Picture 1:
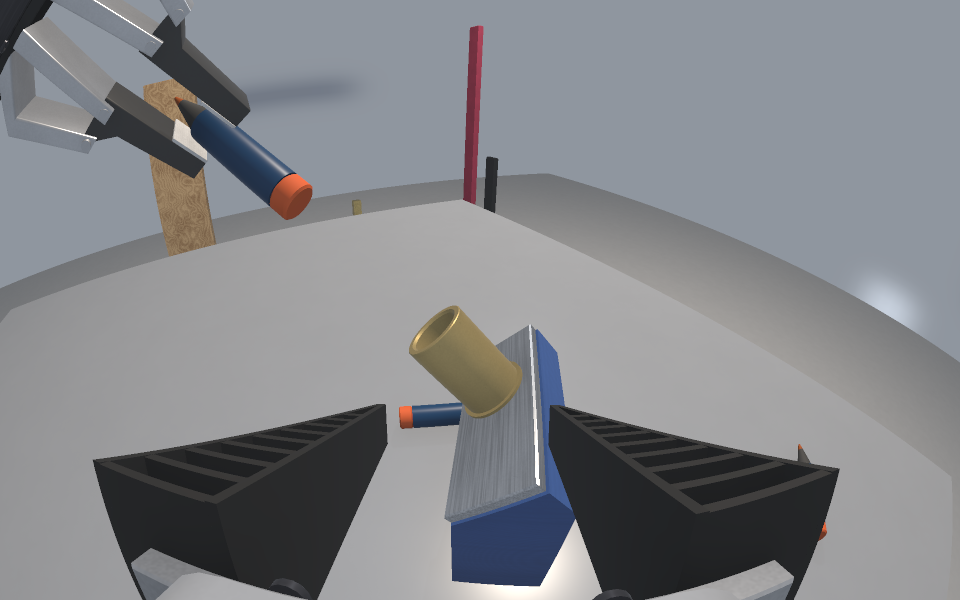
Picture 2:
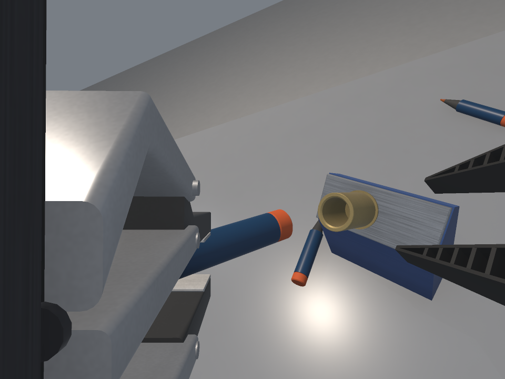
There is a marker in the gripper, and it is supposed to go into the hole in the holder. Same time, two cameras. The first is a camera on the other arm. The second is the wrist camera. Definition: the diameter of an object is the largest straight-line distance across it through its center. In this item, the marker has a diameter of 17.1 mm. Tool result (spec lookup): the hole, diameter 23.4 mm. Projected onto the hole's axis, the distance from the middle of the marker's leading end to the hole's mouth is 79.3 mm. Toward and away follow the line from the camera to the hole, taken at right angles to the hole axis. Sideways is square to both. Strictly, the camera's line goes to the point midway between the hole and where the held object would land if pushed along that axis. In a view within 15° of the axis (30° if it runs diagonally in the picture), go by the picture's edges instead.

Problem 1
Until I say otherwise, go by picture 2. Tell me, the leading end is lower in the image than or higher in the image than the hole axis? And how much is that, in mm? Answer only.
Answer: Lower, 3.6 mm

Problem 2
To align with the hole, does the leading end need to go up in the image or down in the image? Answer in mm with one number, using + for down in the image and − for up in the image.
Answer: -3.6

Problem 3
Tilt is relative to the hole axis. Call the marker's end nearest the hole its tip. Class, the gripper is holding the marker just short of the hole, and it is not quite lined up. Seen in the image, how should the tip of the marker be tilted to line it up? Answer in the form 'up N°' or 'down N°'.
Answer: down 9°

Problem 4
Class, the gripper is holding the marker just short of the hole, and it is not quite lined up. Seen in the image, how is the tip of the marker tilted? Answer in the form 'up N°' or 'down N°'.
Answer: up 9°

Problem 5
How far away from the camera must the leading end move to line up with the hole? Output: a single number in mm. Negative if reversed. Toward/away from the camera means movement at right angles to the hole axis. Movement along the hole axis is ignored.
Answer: 9.8

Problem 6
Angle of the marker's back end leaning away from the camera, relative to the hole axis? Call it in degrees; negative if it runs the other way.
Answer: 14

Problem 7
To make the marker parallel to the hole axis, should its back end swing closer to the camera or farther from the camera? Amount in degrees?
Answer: Closer, 14 deg
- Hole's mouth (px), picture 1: [433, 329]
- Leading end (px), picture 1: [299, 203]
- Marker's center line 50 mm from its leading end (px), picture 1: [225, 141]
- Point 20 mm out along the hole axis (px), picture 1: [402, 298]
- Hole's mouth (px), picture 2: [334, 212]
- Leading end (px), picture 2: [283, 223]
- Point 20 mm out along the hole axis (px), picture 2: [321, 213]
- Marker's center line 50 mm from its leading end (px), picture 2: [204, 250]
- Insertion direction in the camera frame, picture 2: [0.69, 0.01, 0.73]
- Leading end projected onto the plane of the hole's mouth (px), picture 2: [346, 215]
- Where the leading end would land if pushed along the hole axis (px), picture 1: [430, 341]
